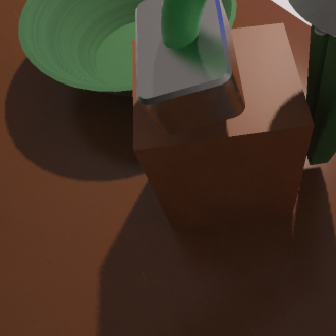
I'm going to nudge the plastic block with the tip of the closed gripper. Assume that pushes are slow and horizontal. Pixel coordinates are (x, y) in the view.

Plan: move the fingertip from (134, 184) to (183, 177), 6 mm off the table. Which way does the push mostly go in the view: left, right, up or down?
right

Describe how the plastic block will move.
It slides along with almost no turn.
